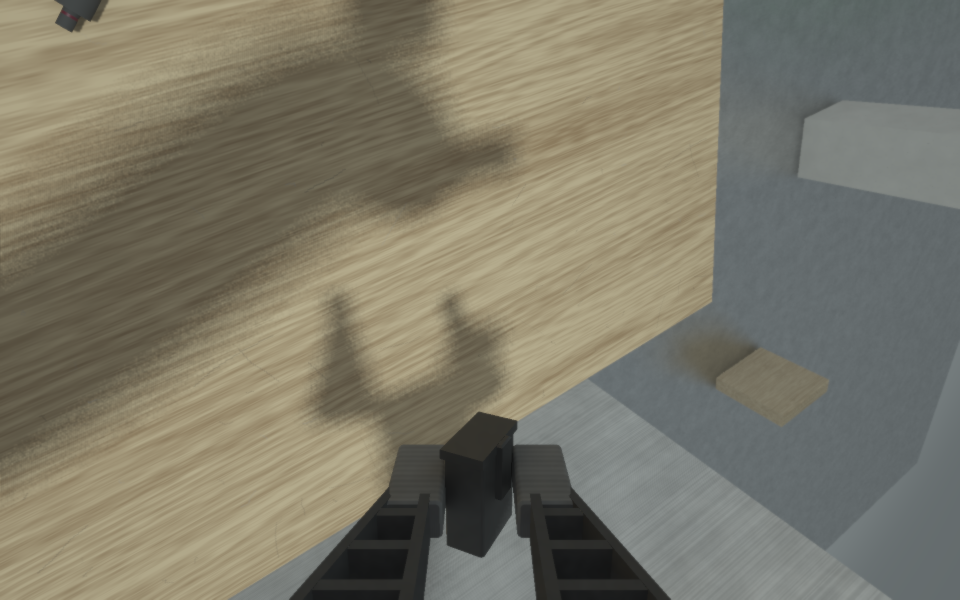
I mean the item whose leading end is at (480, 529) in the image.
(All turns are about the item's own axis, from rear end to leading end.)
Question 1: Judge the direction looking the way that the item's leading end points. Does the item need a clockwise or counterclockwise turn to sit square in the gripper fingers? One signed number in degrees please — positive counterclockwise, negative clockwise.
26
